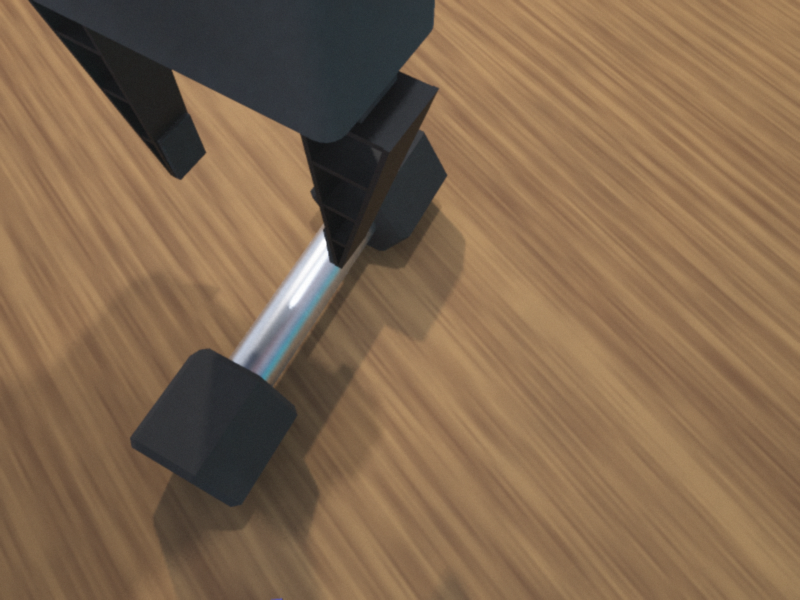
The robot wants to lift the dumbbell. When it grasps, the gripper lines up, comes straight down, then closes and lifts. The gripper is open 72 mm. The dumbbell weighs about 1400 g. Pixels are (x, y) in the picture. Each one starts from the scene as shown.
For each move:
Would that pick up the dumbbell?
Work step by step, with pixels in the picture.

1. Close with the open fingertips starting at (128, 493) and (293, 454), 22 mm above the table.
Way in: clear.
The fingers overlap it by 30 mm from their tips.
They meet a corner or a slope.
That's too steep for friction to hold.
Answer: No

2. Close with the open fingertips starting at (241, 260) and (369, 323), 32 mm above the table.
Way in: clear.
The fingers overlap it by 6 mm from their tips.
They meet a corner or a slope.
That's too steep for friction to hold.
Answer: No

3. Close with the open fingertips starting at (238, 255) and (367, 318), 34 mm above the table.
Way in: clear.
The fingers overlap it by 3 mm from their tips.
They meet a corner or a slope.
That's too steep for friction to hold.
Answer: No

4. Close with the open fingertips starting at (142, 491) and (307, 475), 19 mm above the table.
Way in: clear.
The fingers overlap it by 33 mm from their tips.
They meet a corner or a slope.
That's too steep for friction to hold.
Answer: No

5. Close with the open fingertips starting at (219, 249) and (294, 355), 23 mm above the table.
Way in: a finger hits the dumbbell at (276, 357).
Answer: No
